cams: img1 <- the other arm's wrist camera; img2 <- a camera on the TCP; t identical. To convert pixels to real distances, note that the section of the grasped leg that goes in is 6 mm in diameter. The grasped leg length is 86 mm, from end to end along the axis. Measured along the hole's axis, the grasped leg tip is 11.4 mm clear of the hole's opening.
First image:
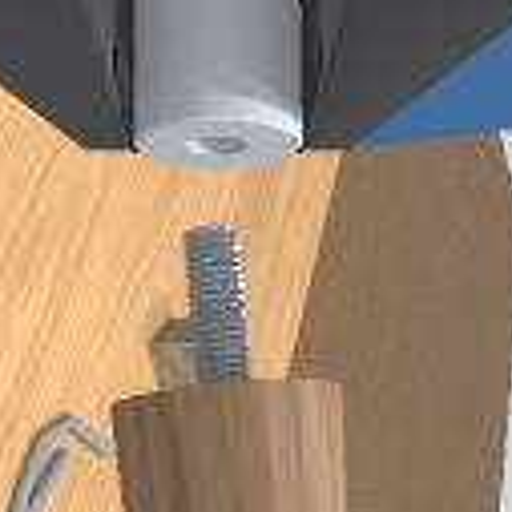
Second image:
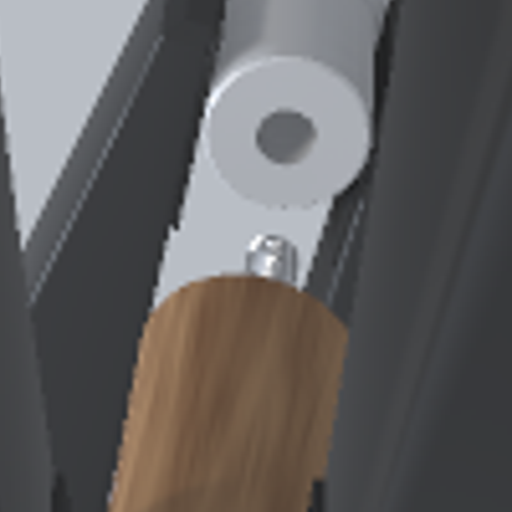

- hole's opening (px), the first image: (218, 146)
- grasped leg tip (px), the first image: (209, 231)
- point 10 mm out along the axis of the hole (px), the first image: (218, 233)
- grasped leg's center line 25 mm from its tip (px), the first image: (232, 475)
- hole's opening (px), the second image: (286, 138)
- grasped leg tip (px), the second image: (274, 256)
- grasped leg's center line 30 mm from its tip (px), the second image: (230, 452)
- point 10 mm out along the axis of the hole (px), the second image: (281, 195)
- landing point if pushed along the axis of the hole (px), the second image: (279, 191)
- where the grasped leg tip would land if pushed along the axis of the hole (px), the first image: (209, 126)

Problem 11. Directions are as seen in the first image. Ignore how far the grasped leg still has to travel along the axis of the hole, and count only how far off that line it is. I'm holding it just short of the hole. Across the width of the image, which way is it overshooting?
To the left.

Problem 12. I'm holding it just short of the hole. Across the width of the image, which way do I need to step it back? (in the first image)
To the right.

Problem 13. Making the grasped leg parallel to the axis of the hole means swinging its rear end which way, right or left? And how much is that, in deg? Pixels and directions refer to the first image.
left, 5°

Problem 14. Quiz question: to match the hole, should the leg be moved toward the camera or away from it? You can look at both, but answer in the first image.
Away from it
